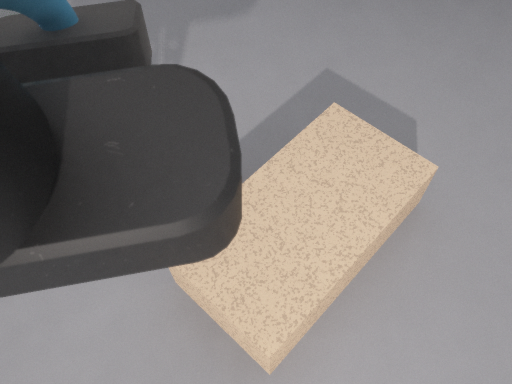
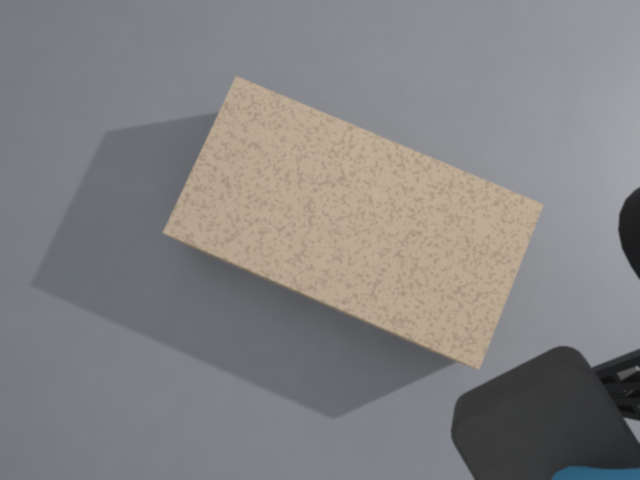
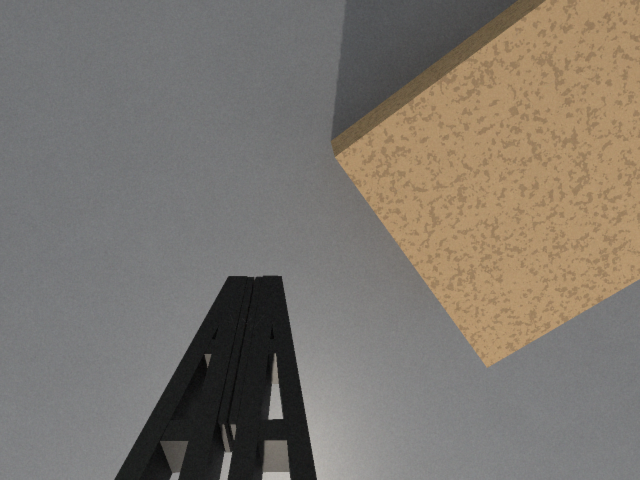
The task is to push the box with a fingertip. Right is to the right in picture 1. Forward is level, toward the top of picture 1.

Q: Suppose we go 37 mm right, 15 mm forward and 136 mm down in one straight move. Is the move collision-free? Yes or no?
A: No
